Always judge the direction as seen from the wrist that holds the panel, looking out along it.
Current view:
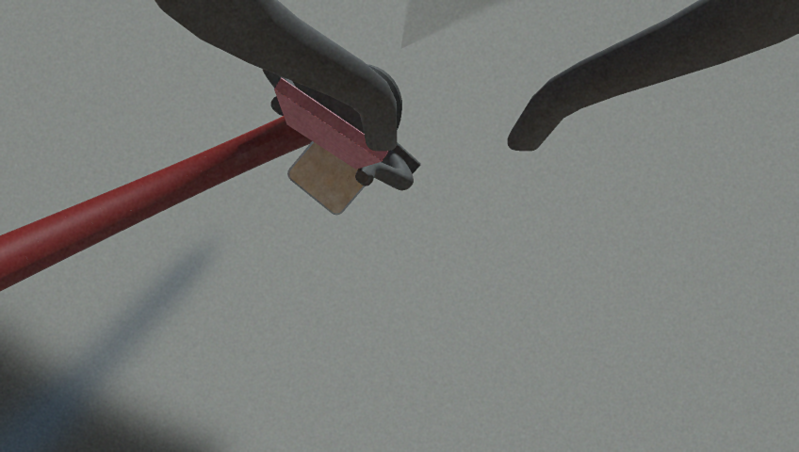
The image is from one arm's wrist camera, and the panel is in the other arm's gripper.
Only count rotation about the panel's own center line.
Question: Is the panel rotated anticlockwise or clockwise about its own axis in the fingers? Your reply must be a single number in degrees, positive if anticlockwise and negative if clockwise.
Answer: -8
